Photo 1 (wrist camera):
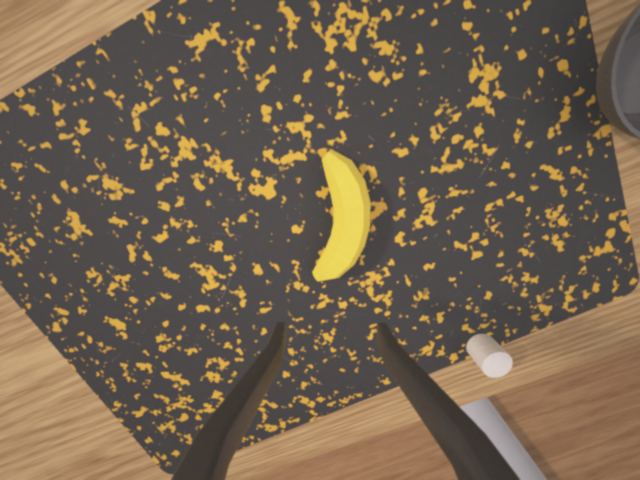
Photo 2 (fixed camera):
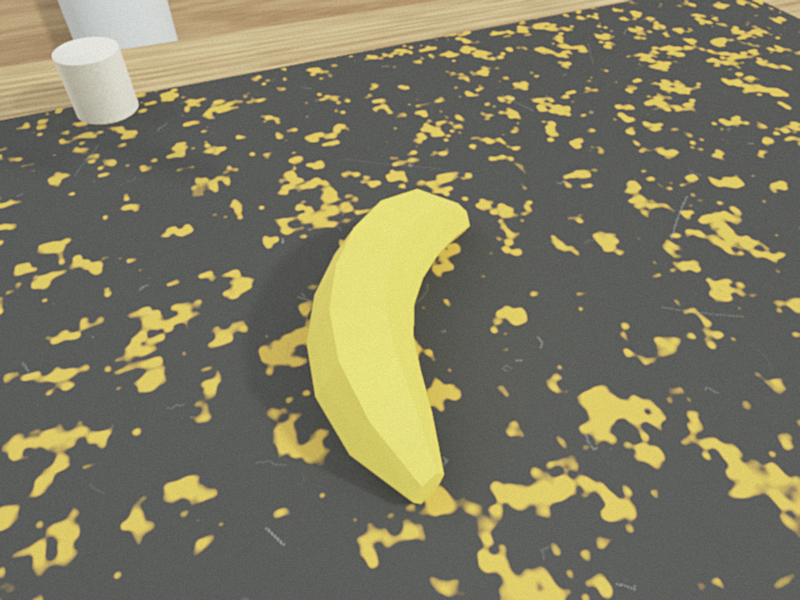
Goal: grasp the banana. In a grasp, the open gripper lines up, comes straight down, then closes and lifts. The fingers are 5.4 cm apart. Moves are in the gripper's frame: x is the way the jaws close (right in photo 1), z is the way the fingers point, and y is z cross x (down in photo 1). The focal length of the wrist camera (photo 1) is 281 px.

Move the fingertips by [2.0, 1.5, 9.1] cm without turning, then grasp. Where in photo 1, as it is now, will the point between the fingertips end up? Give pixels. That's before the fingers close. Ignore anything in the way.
[347, 289]

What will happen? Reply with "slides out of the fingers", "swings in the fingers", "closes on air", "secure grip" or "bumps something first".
closes on air
